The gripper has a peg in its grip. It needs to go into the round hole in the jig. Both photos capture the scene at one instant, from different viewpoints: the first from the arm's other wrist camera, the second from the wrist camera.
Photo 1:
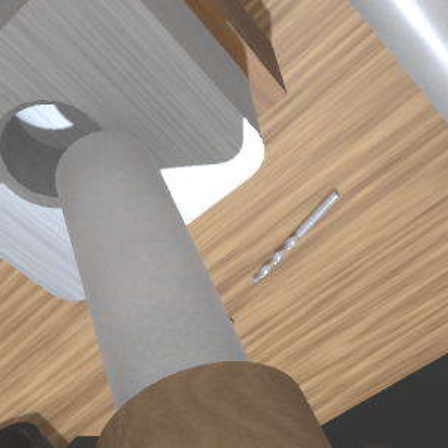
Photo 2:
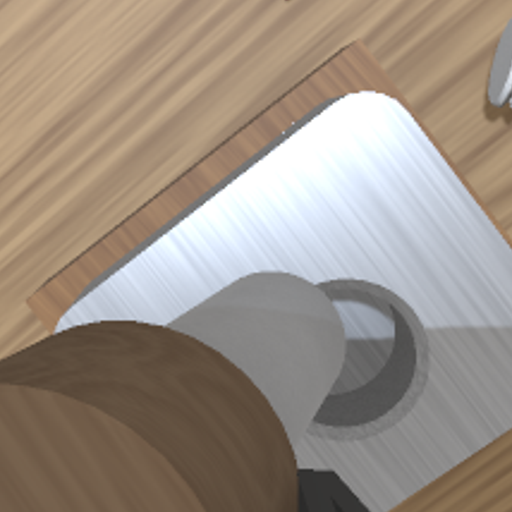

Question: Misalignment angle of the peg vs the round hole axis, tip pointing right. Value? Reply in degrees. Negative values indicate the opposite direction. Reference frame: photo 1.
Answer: -12.3
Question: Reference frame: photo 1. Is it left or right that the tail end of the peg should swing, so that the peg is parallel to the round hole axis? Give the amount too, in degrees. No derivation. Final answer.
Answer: left, 12.3°
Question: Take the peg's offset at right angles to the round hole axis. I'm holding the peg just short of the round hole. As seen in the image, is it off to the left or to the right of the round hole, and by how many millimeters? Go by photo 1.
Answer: To the right, 13 mm
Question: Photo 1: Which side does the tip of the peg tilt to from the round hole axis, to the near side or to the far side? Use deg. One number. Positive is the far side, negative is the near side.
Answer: 3.3
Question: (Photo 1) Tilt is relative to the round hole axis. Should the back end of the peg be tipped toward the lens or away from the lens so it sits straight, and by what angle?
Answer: Away from the lens, 3.3°
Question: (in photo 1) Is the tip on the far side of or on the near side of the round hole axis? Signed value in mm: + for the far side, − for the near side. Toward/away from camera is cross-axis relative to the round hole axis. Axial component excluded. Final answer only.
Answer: 1
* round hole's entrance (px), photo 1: [52, 157]
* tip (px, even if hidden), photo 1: [105, 174]
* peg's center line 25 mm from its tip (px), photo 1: [127, 232]
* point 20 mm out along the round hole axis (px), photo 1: [45, 205]
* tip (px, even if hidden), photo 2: [274, 340]
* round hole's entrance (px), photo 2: [344, 361]
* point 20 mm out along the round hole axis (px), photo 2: [357, 388]
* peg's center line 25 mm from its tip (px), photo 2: [244, 370]
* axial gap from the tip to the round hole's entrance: 2 mm
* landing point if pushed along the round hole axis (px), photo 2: [273, 337]
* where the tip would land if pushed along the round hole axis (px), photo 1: [105, 168]
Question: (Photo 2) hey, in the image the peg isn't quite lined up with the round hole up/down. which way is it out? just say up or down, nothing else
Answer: up
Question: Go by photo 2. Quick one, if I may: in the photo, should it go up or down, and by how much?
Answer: Down, 4 mm
